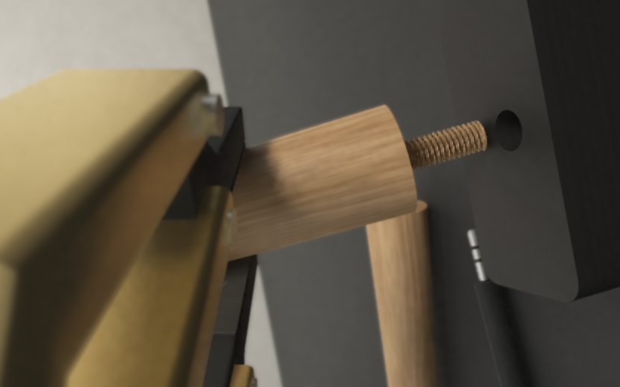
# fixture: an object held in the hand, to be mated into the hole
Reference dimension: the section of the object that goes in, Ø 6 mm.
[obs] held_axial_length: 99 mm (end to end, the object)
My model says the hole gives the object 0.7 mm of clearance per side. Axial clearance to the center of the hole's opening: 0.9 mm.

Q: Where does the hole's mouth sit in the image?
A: [508, 130]
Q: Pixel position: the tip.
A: [480, 135]
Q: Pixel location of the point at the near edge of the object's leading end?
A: [486, 134]
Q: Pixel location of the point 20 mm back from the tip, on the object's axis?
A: [378, 164]
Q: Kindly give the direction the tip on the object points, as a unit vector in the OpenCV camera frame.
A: [0.96, -0.28, 0.03]
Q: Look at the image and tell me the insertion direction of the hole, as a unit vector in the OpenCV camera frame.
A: [0.95, -0.17, 0.27]
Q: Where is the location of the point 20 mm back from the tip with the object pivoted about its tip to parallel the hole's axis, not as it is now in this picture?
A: [383, 152]
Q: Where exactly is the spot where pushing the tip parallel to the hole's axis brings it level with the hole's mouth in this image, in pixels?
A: [484, 134]
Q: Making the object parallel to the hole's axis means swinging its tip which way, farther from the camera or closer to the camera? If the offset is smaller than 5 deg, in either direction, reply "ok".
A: farther
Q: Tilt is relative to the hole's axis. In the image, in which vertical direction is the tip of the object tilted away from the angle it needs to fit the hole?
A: Up
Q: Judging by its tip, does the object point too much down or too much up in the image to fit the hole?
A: up
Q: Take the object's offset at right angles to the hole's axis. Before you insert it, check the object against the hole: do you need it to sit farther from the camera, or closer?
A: Closer
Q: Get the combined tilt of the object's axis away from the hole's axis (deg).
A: 15
